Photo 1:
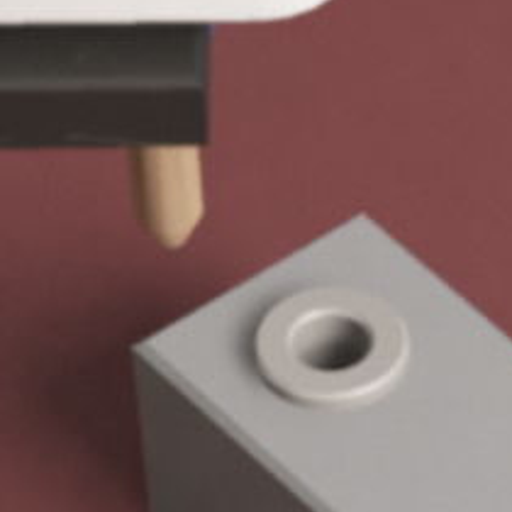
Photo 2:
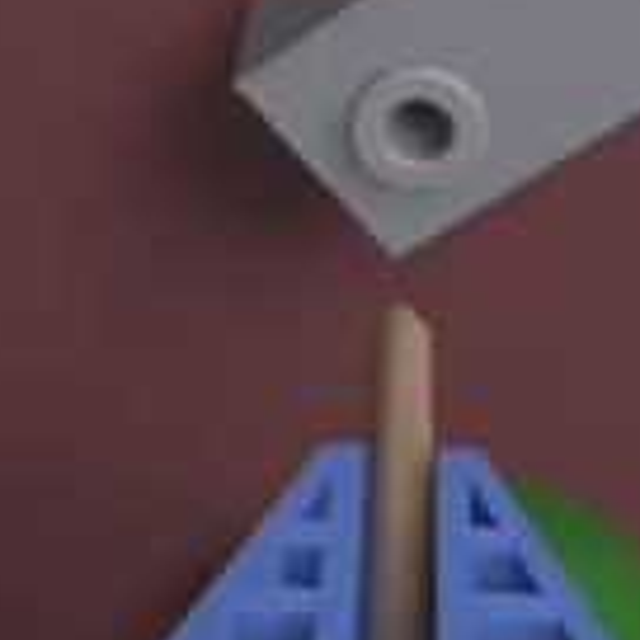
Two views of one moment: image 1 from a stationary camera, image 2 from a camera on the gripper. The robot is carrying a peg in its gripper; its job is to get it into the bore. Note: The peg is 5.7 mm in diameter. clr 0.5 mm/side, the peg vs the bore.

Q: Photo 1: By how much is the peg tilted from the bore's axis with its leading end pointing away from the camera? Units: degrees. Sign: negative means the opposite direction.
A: 1

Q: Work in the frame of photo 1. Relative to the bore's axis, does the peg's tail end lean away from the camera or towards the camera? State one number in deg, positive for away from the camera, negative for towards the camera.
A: -1

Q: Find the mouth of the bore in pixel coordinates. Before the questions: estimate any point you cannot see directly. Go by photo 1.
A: (330, 339)

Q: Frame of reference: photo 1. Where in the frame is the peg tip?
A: (170, 236)

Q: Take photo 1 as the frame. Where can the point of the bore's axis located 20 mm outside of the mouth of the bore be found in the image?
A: (321, 175)

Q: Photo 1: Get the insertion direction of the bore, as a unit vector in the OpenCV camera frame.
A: [-0.11, 0.65, 0.76]

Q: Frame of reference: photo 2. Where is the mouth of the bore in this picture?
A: (417, 134)

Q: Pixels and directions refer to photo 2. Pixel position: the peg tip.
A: (400, 316)

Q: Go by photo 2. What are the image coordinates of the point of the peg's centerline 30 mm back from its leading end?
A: (397, 548)

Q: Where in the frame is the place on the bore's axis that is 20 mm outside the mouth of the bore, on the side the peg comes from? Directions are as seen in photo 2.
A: (413, 255)

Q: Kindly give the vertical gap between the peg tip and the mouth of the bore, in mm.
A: 12.0 mm

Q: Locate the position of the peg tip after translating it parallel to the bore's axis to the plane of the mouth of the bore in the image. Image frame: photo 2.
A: (403, 243)

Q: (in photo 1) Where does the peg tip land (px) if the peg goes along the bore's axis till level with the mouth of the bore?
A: (179, 334)

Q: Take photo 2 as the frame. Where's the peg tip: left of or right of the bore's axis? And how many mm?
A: Left, 0.9 mm
